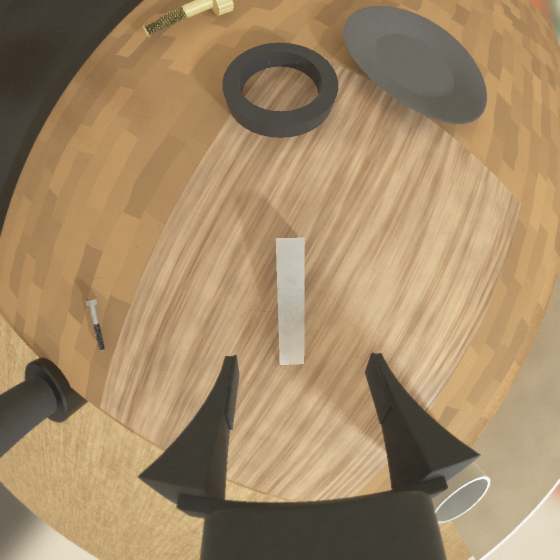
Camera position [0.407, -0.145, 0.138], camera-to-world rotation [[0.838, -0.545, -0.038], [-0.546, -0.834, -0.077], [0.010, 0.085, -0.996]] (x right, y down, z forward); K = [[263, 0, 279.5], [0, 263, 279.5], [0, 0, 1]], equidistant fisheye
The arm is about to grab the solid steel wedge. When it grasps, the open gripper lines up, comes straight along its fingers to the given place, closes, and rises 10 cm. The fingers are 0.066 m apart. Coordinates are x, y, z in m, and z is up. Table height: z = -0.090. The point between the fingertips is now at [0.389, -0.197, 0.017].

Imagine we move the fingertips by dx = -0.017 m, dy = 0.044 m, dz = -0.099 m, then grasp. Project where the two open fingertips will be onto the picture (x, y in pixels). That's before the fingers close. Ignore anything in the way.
[209, 287] and [286, 287]

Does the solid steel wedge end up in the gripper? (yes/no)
no

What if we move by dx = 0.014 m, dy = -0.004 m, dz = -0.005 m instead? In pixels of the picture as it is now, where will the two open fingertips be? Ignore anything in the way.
[265, 354] and [387, 349]

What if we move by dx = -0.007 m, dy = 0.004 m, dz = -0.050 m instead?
[236, 336] and [332, 336]

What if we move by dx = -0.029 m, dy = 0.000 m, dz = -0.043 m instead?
[212, 360] and [310, 361]

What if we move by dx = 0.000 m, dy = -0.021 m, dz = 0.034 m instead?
[257, 435] and [409, 423]

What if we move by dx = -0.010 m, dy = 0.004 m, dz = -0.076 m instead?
[238, 329] and [322, 329]

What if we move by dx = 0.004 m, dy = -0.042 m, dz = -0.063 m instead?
[286, 372] and [369, 368]

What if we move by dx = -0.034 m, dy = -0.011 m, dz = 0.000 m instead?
[201, 408] and [322, 411]

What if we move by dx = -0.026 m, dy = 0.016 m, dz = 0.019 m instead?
[166, 378] and [313, 384]
